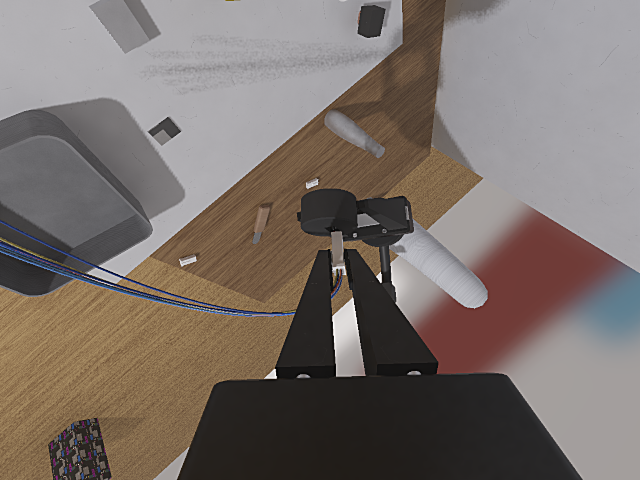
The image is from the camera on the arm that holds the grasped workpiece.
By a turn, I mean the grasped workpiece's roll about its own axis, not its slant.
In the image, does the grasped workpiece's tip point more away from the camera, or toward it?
Away
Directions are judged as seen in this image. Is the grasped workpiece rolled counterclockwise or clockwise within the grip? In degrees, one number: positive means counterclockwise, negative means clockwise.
6
